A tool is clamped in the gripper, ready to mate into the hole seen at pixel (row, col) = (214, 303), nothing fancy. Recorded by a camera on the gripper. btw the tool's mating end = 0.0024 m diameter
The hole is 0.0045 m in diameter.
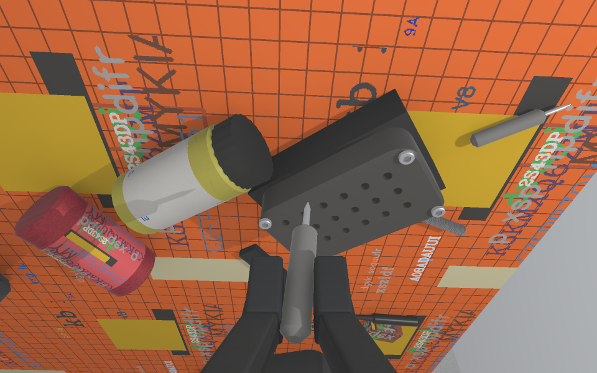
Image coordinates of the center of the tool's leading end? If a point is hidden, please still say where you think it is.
(308, 202)
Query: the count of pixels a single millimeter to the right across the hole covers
1.9
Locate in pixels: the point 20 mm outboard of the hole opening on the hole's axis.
(304, 245)
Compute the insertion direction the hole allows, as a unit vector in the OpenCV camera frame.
[0.00, -0.66, 0.75]
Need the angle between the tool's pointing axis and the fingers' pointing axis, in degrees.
5 degrees
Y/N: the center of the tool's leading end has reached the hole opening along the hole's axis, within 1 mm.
no
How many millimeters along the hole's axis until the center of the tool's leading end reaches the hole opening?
33 mm
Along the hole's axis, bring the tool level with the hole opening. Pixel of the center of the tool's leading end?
(306, 149)
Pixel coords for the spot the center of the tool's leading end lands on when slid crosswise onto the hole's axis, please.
(304, 267)
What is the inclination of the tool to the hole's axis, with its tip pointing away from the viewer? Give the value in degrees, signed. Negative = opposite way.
0
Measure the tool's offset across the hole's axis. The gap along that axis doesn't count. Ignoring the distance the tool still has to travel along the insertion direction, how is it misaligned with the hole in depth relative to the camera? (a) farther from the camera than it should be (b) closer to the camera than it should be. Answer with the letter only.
b
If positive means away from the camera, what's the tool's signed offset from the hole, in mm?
-42 mm
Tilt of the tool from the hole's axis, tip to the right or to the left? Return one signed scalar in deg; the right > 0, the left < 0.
5
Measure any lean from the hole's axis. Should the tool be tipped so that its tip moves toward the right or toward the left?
Its tip should move toward the left.
